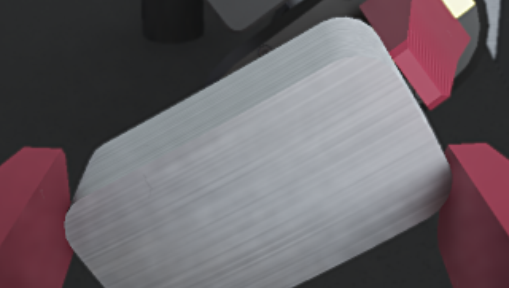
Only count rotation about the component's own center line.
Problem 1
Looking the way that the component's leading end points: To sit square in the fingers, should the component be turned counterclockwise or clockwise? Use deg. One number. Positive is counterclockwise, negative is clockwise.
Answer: -31

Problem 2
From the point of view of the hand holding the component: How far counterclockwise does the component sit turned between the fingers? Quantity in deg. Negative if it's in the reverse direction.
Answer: 31
